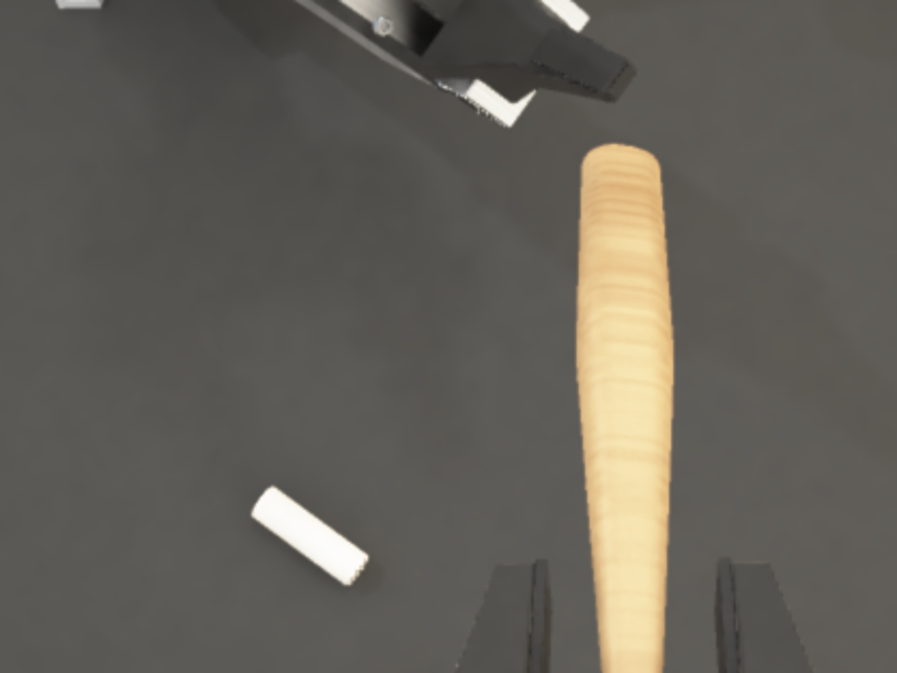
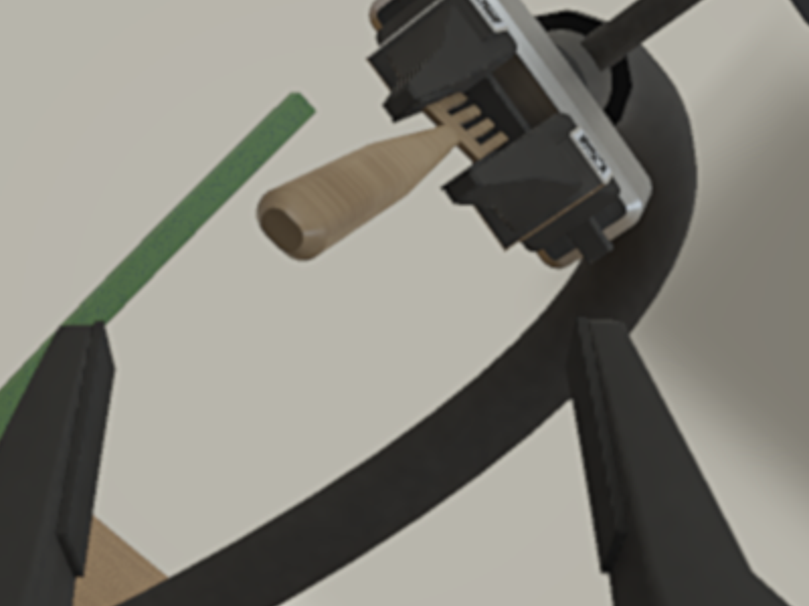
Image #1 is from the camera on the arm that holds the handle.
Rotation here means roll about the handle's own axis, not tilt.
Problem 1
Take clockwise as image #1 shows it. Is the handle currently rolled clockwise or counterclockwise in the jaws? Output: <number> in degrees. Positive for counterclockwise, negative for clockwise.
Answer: -10

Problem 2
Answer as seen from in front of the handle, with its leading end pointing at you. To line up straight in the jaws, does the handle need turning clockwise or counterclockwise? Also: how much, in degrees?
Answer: clockwise, 10°

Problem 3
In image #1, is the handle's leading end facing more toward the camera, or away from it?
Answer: away

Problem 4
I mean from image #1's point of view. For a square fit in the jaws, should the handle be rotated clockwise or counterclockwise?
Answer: counterclockwise
